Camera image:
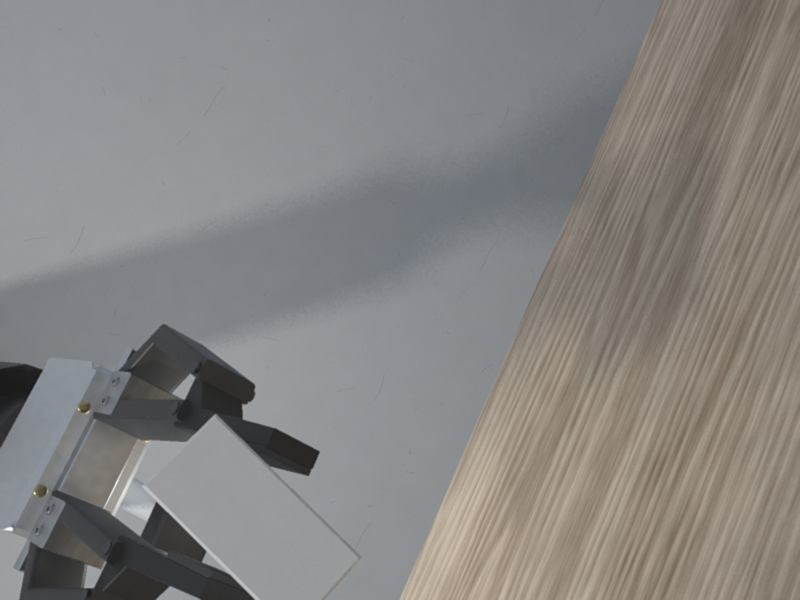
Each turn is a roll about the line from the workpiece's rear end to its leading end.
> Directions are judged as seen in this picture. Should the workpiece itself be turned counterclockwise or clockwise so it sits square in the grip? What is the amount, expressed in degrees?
counterclockwise, 21°
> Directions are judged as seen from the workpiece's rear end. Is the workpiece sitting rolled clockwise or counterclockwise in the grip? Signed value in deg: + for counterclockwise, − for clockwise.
21
